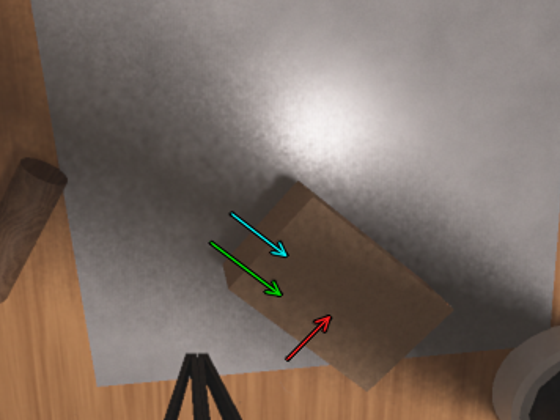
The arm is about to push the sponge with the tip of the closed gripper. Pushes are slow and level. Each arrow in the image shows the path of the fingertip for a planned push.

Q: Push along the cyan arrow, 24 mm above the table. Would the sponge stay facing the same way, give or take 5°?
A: Yes.

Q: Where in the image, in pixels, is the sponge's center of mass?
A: (332, 285)

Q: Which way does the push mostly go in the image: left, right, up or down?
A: right
